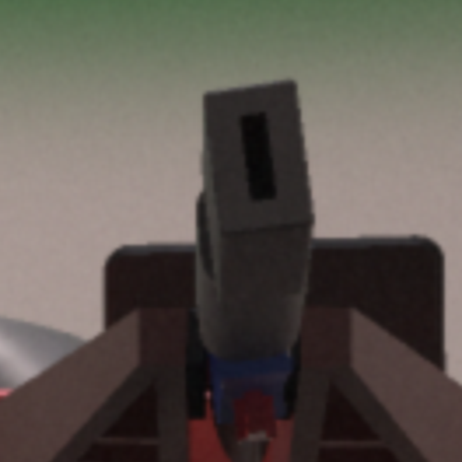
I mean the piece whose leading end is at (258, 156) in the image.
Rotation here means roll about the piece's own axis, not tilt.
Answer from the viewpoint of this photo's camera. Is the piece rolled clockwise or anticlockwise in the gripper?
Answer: anticlockwise
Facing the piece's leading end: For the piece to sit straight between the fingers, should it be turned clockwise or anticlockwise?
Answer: clockwise
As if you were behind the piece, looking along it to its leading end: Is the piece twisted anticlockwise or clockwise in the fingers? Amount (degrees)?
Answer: clockwise, 8 degrees
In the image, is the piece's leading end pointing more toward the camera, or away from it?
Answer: toward
